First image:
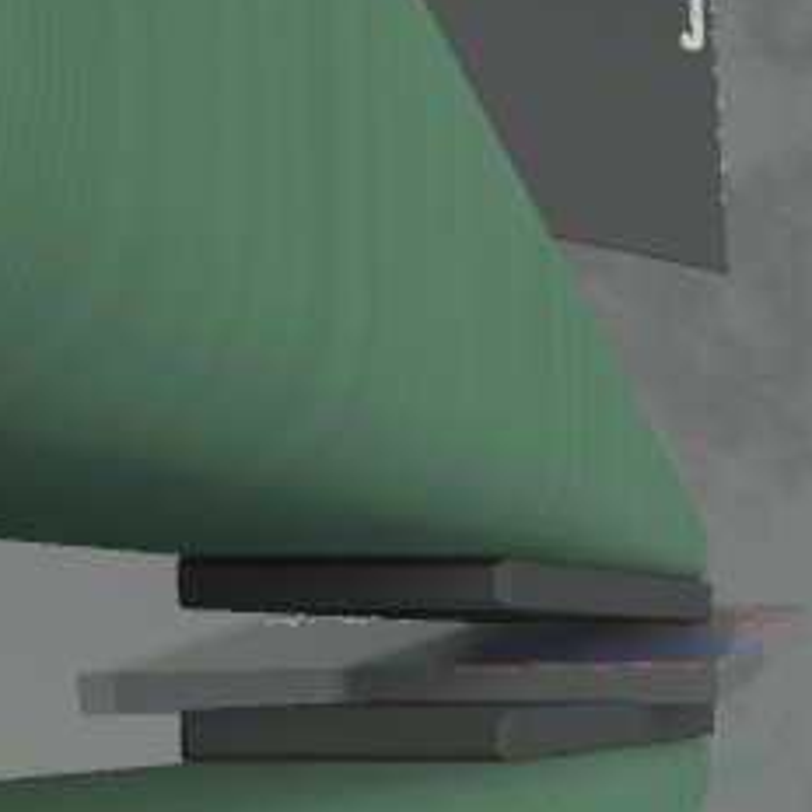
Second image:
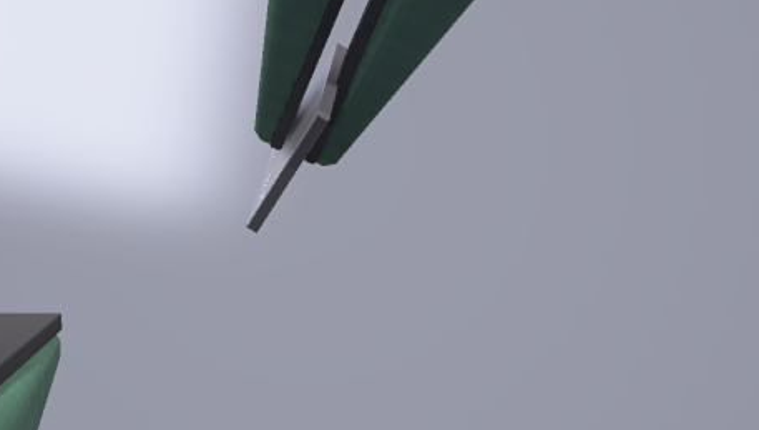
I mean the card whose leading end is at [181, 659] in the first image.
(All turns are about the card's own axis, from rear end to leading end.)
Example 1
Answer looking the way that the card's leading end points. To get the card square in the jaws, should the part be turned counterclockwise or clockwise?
clockwise
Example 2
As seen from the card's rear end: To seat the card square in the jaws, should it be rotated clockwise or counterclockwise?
clockwise
